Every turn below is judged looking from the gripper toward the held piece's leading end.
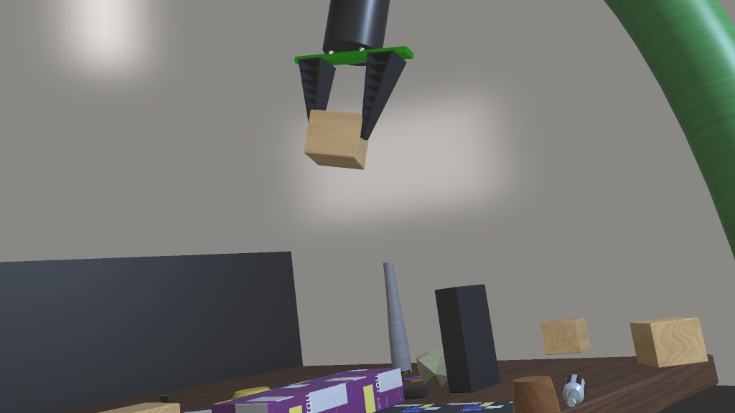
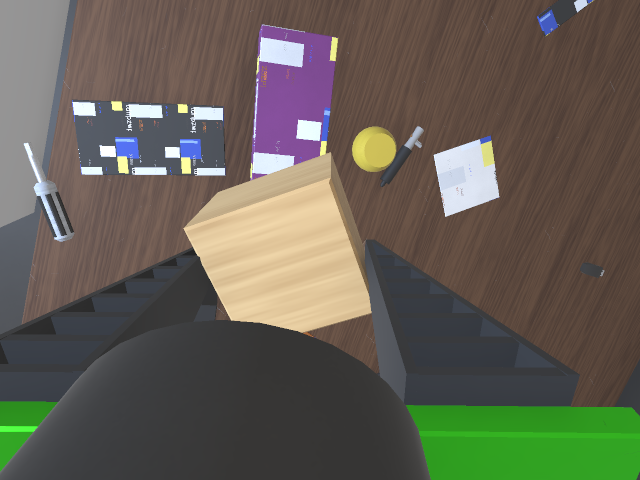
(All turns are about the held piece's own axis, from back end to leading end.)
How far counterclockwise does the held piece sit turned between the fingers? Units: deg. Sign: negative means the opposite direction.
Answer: 19
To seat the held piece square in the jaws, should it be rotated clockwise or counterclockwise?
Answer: Clockwise
